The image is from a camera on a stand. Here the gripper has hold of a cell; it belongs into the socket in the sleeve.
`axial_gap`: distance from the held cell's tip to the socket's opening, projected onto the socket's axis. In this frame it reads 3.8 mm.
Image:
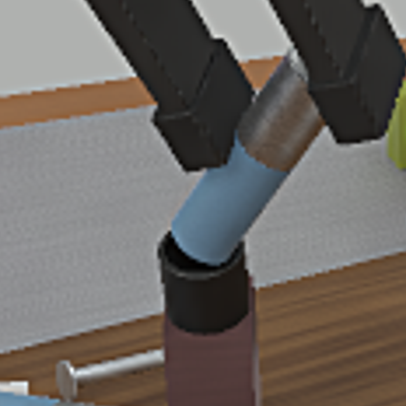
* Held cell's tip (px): (200, 239)
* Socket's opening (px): (201, 247)
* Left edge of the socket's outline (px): (164, 251)
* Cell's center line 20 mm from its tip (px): (246, 174)
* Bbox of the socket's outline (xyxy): [164, 222, 237, 272]
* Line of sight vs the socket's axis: 49°
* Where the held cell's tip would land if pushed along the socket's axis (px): (201, 252)
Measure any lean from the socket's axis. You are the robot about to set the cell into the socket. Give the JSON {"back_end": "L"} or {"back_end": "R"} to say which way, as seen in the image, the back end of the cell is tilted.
{"back_end": "R"}
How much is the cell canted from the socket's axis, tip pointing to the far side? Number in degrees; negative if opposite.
5
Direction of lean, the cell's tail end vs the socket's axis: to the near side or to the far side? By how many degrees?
5° to the near side
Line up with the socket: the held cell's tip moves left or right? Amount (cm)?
0.00 cm
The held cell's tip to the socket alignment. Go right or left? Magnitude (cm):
0.00 cm
